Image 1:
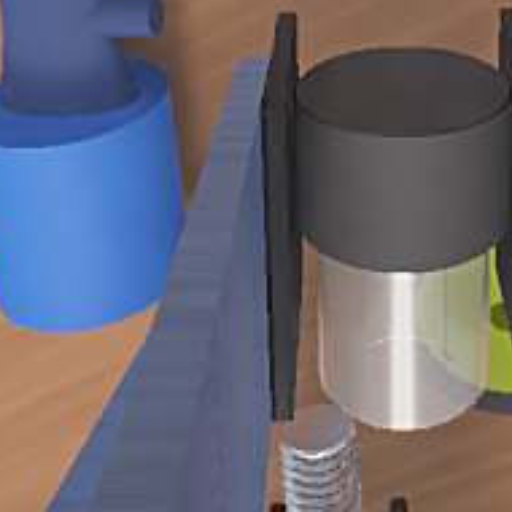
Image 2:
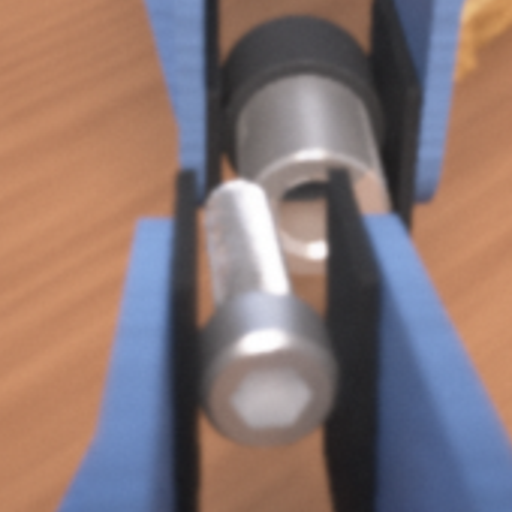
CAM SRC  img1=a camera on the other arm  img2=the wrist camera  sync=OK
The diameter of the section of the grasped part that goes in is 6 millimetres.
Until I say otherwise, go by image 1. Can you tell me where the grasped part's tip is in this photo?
(317, 427)
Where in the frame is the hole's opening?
(403, 372)
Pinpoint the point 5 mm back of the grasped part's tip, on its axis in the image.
(322, 486)
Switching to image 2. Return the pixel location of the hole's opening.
(315, 217)
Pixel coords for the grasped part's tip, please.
(238, 210)
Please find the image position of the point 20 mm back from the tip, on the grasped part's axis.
(265, 365)
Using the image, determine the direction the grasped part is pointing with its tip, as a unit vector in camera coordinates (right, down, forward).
[-0.12, -0.36, 0.93]
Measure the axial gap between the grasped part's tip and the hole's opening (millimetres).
2 mm
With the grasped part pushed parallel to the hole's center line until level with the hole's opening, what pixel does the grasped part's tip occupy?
(237, 194)
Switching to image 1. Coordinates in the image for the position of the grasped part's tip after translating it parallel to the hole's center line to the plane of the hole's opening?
(316, 398)
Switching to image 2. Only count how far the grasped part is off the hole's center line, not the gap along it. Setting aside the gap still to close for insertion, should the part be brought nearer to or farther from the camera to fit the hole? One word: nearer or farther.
farther
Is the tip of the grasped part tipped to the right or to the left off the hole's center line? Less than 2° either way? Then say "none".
Left
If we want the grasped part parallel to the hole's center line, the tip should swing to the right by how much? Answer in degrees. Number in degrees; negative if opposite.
4.0
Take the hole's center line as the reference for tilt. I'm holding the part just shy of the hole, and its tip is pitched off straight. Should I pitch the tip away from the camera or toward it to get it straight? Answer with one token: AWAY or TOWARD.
TOWARD
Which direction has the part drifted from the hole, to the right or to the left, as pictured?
It has drifted to the left.
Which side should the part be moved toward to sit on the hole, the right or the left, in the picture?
right
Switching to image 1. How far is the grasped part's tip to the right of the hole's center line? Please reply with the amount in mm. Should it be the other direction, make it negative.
-7
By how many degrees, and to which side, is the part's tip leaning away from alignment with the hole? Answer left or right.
3.6 degrees, left
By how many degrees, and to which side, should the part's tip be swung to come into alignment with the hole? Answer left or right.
3.6 degrees, right
